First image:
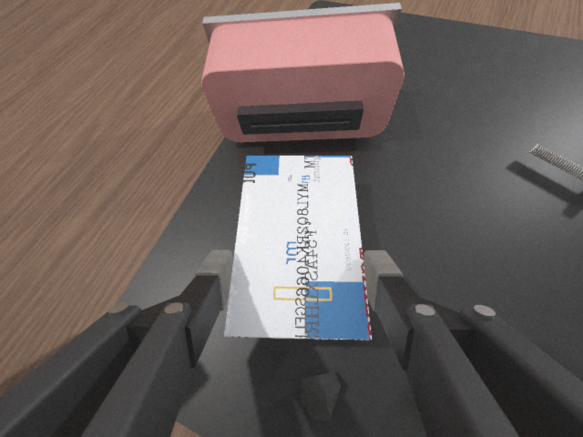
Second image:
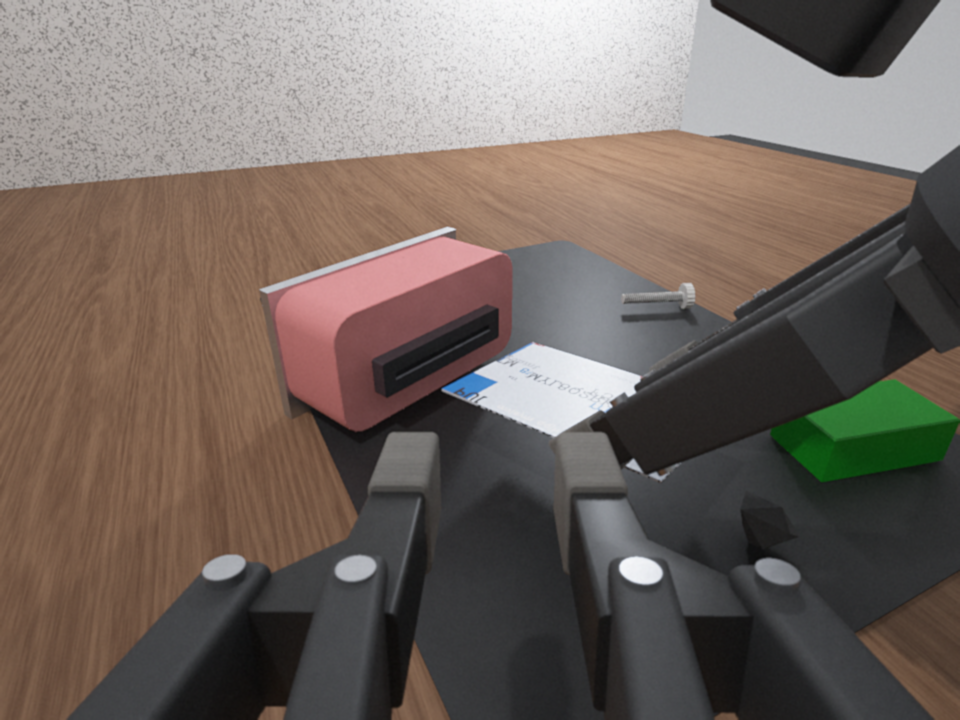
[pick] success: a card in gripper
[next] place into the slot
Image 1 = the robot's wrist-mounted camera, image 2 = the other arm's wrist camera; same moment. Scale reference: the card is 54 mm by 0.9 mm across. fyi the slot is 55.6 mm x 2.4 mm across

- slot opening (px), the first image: [299, 122]
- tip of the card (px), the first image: [298, 155]
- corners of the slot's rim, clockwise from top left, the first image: [250, 123], [350, 118], [349, 122], [251, 126]
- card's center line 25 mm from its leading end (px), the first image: [298, 197]
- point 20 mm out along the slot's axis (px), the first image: [299, 151]
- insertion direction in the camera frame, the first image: [0.01, -0.91, 0.41]
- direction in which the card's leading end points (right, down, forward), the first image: [0.02, -0.89, 0.46]
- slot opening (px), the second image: [446, 349]
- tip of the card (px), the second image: [490, 364]
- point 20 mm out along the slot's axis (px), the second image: [482, 364]
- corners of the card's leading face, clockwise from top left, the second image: [444, 387], [530, 343], [530, 345], [444, 389]
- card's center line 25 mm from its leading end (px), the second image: [541, 383]
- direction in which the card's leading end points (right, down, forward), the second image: [-0.75, -0.27, 0.61]
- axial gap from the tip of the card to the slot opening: 24.5 mm
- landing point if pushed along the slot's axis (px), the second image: [445, 346]
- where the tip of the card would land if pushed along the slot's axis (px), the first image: [298, 120]
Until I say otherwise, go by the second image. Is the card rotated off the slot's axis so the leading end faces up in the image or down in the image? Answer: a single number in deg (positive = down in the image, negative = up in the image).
2
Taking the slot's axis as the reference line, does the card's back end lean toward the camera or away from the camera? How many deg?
2° toward
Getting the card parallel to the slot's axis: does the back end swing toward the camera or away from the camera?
away
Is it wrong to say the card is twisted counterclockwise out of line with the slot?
Yes
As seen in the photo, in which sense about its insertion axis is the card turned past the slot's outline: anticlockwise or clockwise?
clockwise
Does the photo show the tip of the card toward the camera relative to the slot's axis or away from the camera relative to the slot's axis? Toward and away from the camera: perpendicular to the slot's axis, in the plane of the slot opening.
toward
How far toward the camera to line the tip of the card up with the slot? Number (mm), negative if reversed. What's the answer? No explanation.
-1.5
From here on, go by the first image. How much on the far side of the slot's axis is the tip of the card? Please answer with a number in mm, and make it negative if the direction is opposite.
-1.9
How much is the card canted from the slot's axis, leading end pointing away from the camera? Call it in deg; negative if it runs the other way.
3
